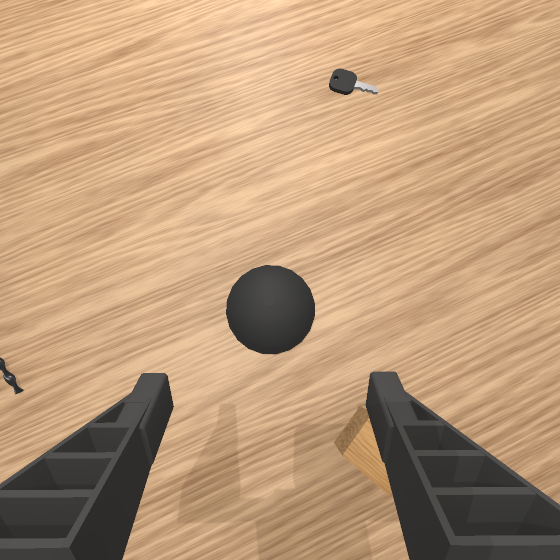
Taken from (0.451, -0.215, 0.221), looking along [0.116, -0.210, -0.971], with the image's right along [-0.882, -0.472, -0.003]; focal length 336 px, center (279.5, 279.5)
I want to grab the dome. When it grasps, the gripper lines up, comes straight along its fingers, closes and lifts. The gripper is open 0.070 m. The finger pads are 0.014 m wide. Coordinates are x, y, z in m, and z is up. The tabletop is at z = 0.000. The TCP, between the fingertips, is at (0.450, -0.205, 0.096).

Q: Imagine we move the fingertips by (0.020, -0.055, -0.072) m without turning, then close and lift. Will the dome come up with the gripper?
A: No.

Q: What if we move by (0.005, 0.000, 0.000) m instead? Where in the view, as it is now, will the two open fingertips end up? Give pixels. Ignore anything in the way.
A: (159, 384) and (354, 383)
